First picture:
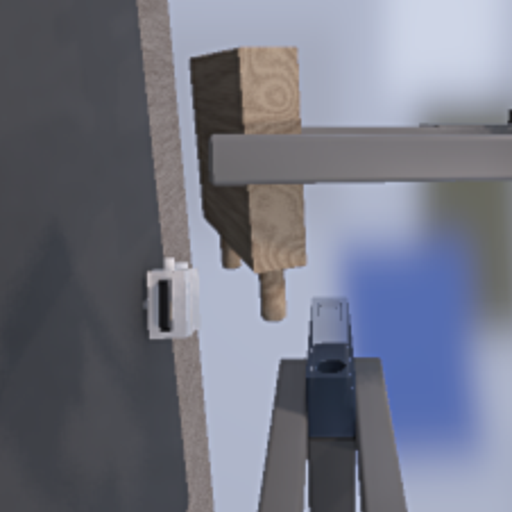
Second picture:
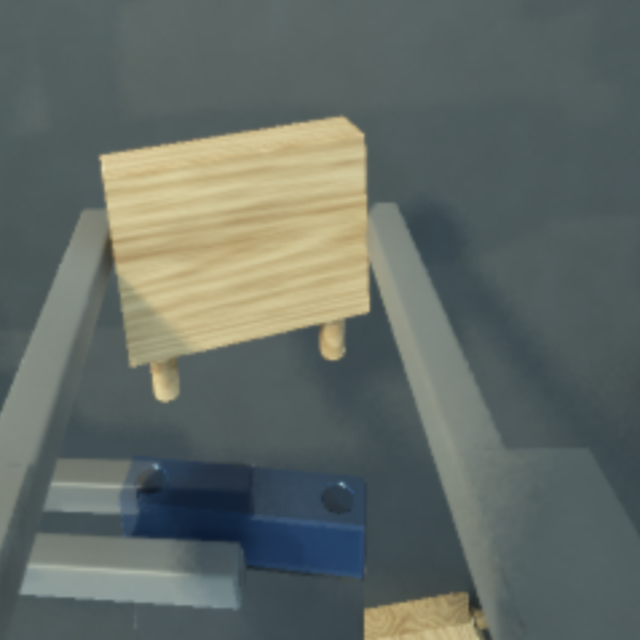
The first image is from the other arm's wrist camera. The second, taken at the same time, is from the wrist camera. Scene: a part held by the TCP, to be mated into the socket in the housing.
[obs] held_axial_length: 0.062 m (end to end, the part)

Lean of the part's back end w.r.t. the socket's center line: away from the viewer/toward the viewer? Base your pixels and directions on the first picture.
toward
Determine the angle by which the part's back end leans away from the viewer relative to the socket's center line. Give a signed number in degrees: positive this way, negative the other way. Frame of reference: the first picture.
-2
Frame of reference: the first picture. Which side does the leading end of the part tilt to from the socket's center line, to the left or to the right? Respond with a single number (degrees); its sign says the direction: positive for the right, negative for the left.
1
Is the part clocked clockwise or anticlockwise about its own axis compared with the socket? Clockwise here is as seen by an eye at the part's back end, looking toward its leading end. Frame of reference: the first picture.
anticlockwise
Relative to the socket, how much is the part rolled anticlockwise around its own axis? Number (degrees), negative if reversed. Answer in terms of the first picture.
23
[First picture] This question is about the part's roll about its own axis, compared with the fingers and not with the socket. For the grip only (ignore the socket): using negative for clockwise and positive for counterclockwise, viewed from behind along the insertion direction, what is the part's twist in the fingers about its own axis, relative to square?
13°
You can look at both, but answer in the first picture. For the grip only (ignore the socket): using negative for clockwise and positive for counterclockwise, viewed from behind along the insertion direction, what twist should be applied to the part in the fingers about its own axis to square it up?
-13°
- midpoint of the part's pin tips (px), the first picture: (250, 289)
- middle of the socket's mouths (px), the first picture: (330, 330)
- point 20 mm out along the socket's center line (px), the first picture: (329, 262)
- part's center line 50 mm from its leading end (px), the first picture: (237, 103)
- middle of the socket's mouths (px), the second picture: (242, 488)
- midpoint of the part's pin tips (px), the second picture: (252, 372)
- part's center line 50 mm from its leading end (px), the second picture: (237, 192)
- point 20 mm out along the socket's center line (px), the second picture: (238, 418)
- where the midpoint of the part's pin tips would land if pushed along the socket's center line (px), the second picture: (254, 412)
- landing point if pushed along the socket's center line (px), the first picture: (252, 332)
